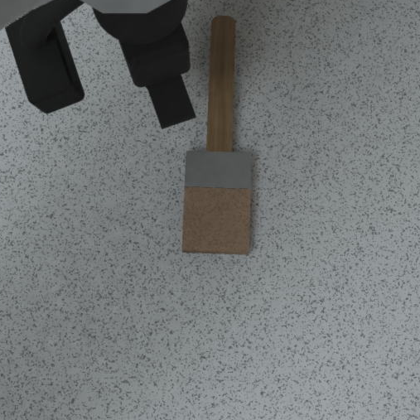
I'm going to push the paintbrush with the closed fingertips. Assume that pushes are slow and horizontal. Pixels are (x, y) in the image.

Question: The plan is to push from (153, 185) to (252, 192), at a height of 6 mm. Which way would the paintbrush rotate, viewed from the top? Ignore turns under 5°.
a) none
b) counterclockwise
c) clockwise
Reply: b
